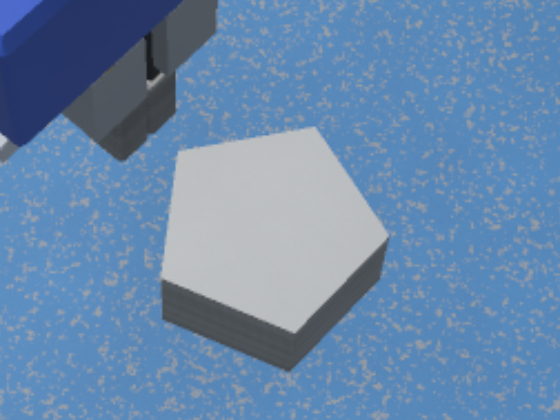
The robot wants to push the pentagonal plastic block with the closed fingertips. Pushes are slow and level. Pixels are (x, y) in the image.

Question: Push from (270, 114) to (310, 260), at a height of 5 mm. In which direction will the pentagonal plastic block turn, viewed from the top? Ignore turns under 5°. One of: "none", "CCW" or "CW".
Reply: CW
